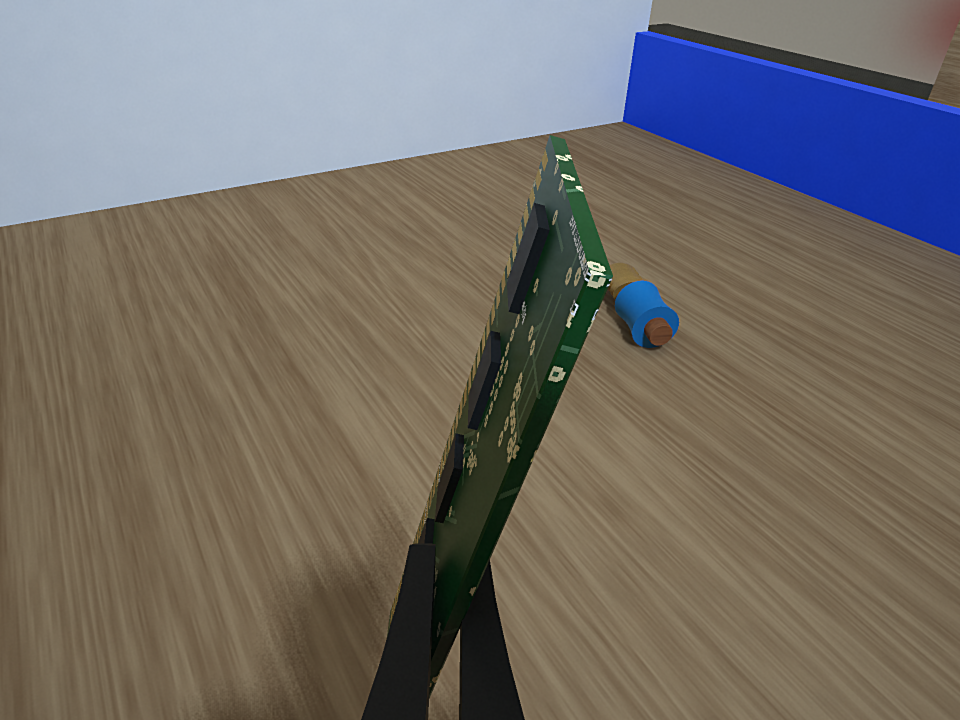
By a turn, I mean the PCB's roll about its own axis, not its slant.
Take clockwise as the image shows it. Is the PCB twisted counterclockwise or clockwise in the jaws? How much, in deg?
13 degrees clockwise
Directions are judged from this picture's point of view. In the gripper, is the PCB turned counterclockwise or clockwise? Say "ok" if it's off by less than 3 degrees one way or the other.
clockwise
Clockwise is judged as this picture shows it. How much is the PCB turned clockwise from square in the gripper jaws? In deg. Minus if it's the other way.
+13
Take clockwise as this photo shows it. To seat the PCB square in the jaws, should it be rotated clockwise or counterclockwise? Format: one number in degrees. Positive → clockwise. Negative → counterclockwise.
-13
